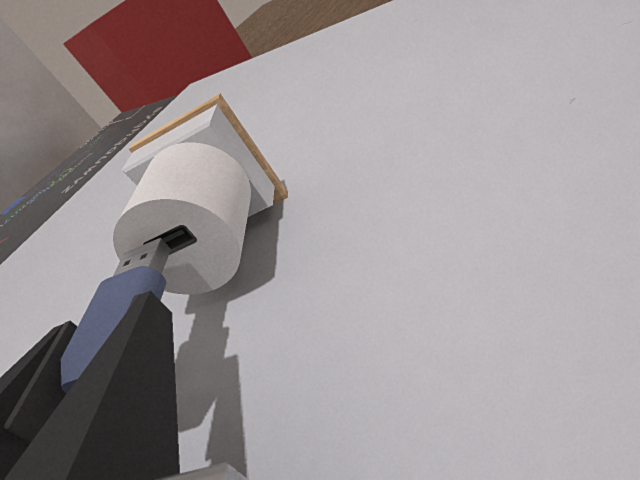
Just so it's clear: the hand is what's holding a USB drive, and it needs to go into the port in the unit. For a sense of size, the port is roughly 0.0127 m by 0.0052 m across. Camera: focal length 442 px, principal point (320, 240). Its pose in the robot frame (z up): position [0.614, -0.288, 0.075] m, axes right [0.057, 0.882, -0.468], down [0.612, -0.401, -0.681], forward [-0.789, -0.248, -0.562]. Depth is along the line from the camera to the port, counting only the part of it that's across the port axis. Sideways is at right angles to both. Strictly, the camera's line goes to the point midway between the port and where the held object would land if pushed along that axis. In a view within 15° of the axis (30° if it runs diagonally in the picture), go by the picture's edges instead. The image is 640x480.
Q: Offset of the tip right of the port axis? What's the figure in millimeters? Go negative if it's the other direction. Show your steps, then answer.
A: Tip at (147, 250), port at (170, 242)
Gap along the axis ≈ 2.2 mm
Pushed straight in, it lands at (149, 245)
Its miss has a component of 17.5 px left
Scale that way ≈ 3.97 px/mm
Offset = 17.5 / 3.97 = 4.4 mm
Final answer: -4.4

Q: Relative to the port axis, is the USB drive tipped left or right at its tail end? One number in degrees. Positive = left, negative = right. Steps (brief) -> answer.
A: Tip at (147, 250)
20 mm back along its center line: (122, 309)
If it were straight, that would be at (123, 307)
The difference has a component of 0.5 px left
At about 4.69 px/mm, that's 0.5 / 4.69 = 0.1 mm
Its tail end leans asin(0.1 / 20) = 0° that way
Final answer: 0

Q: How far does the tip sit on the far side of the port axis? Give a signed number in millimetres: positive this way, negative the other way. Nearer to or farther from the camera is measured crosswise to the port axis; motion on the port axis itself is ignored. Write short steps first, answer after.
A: Tip at (147, 250), port at (170, 242)
Gap along the axis ≈ 2.2 mm
Pushed straight in, it lands at (149, 245)
Its miss has a component of 9.4 px away from the camera
Scale that way ≈ 2.81 px/mm
Offset = 9.4 / 2.81 = 3.3 mm
Final answer: 3.3

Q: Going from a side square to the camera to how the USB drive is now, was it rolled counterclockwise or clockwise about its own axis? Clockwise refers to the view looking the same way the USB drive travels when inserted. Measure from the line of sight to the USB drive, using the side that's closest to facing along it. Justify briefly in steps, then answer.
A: Across its tip, its midline runs from (142, 244) to (153, 256)
Square to the camera, that would run from (139, 247) to (156, 253)
So it's rolled about 35° clockwise
Final answer: clockwise

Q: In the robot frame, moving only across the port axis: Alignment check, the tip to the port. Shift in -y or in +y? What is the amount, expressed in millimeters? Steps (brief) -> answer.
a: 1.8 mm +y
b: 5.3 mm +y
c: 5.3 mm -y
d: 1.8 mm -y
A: Move right ≈ 4.4 mm, along [0.02, 0.56, -0.83]
Move away from the camera ≈ -3.4 mm, along [-0.03, -0.83, -0.56]
y: 4.4 × 0.56 + -3.4 × -0.83 = 5.3 mm
Final answer: b

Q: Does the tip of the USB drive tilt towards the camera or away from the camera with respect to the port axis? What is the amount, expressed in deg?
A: towards, 2 deg

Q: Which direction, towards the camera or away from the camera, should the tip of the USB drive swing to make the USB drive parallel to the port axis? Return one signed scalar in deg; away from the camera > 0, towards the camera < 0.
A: 2

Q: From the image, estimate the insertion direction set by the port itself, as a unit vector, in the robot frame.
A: [-1.00, 0.03, 0.00]

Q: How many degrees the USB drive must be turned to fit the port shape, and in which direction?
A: 3° counterclockwise

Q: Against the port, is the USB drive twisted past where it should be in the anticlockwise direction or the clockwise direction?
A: clockwise

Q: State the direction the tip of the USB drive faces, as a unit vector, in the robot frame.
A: [-1.00, 0.06, 0.01]

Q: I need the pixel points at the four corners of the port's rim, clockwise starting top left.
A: (144, 244), (182, 226), (195, 240), (157, 257)

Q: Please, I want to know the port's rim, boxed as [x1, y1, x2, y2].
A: [144, 226, 195, 257]

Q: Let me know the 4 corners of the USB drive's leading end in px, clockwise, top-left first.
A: (123, 252), (160, 237), (171, 249), (135, 263)

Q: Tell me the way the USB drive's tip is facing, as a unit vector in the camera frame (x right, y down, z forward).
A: [-0.01, -0.65, 0.76]

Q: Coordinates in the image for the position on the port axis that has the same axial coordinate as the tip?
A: (168, 247)

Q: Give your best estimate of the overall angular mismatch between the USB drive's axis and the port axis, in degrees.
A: 2 deg
